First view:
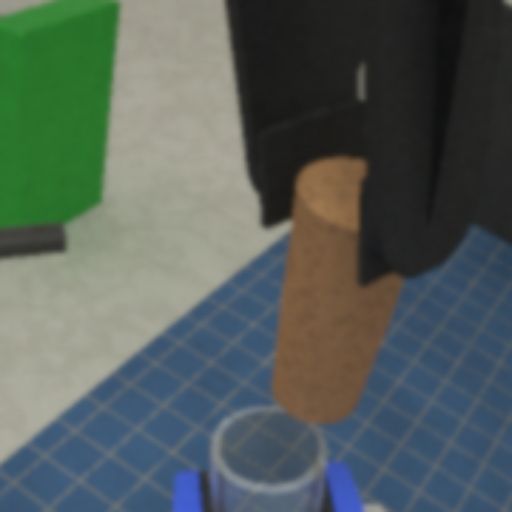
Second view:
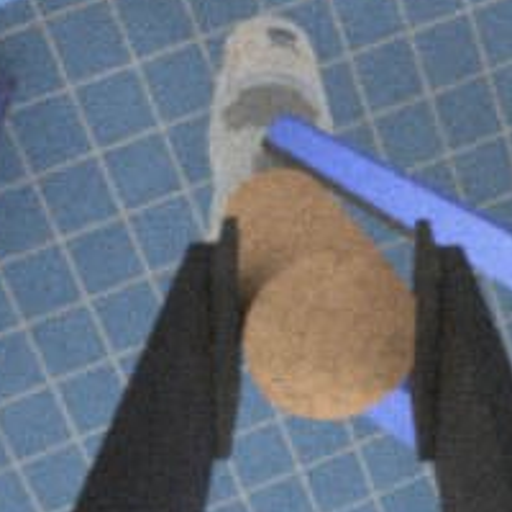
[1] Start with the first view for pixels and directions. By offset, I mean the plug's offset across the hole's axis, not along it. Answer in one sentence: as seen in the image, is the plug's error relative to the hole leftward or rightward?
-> Its error is rightward.

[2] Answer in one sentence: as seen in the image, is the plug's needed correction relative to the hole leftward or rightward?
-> Its needed correction is leftward.

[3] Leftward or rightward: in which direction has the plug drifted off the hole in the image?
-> Rightward

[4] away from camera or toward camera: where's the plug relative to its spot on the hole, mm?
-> away from camera, 6 mm

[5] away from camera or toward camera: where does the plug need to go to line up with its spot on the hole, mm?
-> toward camera, 6 mm

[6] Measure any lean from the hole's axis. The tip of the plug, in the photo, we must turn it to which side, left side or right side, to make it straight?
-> right

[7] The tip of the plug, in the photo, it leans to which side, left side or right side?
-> left

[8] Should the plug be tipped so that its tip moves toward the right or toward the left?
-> Its tip should move toward the right.

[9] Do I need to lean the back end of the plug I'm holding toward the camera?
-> No.
